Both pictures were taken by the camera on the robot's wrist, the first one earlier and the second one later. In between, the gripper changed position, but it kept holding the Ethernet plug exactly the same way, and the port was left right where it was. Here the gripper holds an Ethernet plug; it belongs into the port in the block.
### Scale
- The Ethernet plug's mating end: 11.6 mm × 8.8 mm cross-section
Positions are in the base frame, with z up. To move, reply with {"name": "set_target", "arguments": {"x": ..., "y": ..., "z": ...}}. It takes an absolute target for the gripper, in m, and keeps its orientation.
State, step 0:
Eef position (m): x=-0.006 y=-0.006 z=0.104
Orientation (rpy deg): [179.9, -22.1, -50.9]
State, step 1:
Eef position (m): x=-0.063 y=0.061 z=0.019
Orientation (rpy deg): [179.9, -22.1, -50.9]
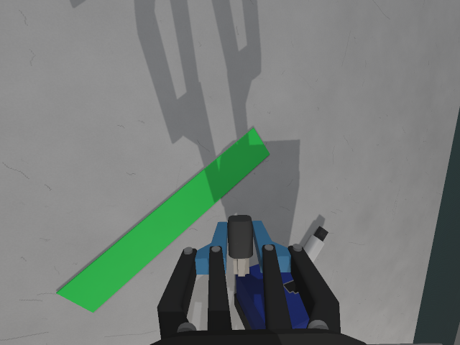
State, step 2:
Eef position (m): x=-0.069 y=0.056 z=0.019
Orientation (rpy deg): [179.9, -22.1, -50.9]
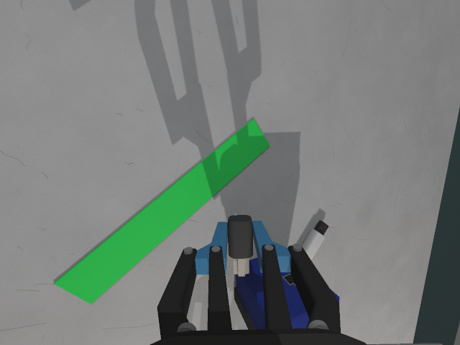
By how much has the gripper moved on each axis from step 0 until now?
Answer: x=-0.063 y=0.062 z=-0.085
